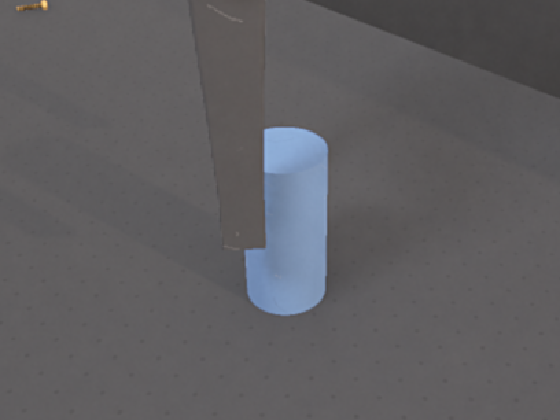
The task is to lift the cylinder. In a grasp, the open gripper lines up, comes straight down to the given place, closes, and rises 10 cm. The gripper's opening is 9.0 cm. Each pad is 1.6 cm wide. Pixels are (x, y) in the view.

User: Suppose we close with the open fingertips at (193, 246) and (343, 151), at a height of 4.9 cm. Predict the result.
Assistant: It's held firmly, and lifts cleanly.
